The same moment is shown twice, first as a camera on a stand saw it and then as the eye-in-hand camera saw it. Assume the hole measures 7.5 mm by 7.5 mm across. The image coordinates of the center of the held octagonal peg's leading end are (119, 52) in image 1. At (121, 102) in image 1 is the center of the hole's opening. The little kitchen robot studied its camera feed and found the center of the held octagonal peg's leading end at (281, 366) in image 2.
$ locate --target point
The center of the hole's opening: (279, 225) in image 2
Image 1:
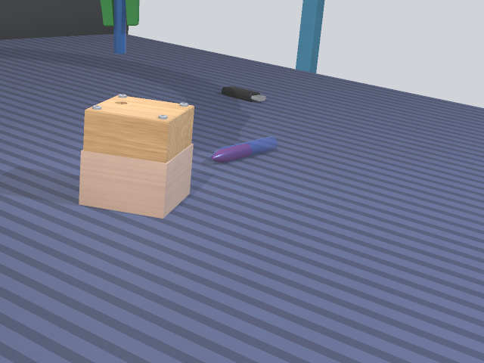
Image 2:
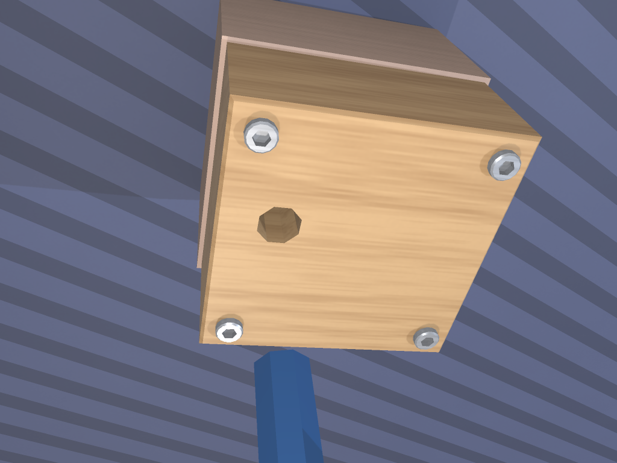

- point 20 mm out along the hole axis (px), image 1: (122, 71)
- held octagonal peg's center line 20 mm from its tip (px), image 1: (120, 20)
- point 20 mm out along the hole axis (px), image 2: (291, 303)
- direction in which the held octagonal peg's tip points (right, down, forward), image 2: [-0.11, -0.66, 0.74]
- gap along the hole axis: 32 mm
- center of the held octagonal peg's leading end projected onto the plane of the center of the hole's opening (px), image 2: (264, 225)
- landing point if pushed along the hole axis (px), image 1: (117, 102)

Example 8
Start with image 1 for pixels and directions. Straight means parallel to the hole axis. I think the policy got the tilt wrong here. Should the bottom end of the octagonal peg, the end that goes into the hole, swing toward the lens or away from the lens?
toward

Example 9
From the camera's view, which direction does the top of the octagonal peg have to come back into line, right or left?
Right

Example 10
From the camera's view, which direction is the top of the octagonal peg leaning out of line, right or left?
Left

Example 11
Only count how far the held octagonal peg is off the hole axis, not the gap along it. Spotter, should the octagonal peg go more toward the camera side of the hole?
Yes

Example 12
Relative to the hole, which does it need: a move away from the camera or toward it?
toward

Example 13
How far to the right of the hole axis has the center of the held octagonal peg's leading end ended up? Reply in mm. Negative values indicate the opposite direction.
-3

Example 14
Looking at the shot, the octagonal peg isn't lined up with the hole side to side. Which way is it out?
Left

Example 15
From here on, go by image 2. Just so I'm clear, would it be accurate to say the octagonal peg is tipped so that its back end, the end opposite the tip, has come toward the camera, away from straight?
No

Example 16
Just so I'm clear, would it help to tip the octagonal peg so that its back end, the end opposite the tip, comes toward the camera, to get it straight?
Yes
